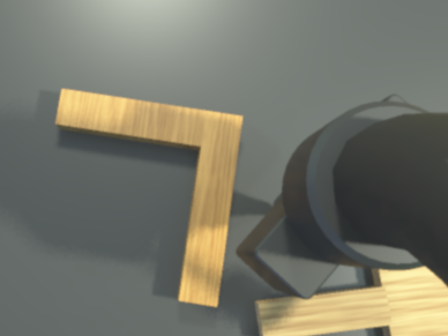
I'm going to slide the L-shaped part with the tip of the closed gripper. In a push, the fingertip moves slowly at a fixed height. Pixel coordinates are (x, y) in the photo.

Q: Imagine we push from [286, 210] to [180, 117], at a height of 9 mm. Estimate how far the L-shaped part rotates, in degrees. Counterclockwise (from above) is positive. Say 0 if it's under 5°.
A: 24
